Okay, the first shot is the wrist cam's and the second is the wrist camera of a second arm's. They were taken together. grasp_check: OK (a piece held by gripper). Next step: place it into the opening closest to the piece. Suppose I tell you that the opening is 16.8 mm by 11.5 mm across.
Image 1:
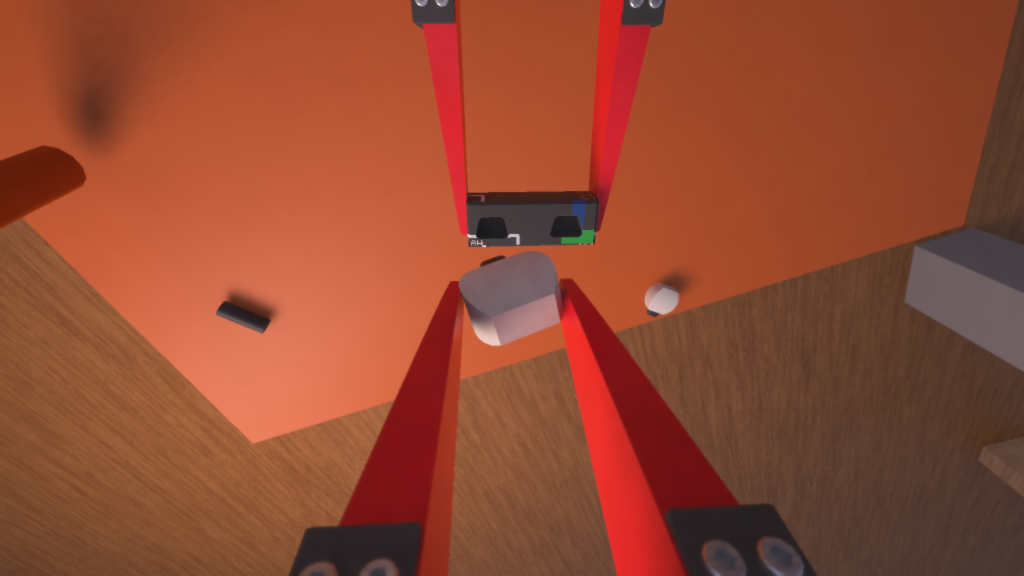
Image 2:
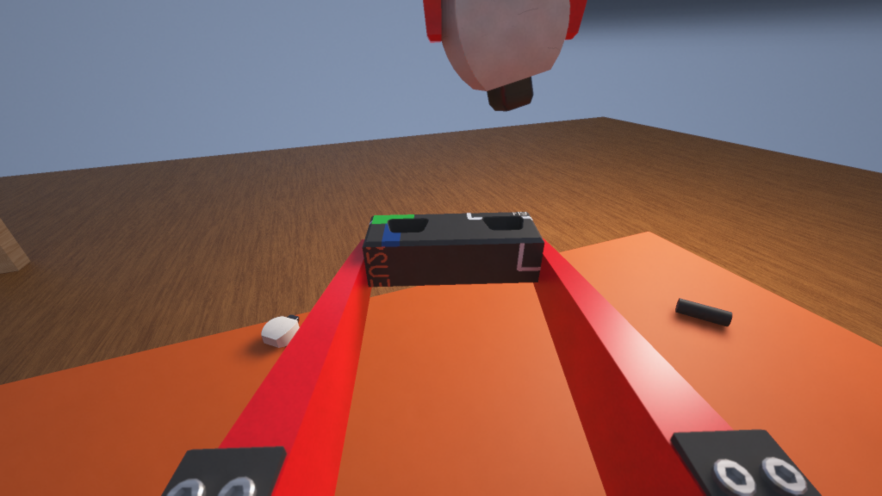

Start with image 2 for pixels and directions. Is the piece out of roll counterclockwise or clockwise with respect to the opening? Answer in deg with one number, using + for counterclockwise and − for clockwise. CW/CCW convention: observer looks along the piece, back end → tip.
13.8
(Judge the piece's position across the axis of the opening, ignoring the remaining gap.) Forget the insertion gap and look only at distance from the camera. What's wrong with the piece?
Too far from the camera.
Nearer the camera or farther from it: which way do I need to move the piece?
Nearer the camera.
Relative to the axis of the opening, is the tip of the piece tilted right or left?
right
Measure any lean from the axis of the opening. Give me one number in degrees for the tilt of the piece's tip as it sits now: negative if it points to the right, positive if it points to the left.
-14.3°
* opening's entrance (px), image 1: (492, 228)
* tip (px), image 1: (493, 266)
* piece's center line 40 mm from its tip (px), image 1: (523, 314)
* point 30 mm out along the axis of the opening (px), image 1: (492, 249)
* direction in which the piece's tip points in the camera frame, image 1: [-0.30, -0.45, 0.84]
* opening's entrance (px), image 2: (504, 222)
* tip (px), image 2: (514, 106)
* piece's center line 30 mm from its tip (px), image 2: (499, 4)
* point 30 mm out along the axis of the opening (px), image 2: (511, 149)
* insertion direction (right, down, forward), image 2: [0.01, 0.85, 0.53]
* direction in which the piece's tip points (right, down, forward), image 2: [0.26, 0.83, 0.50]
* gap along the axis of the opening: 45 mm
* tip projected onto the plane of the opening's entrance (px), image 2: (503, 220)
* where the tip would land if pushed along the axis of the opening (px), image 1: (492, 231)
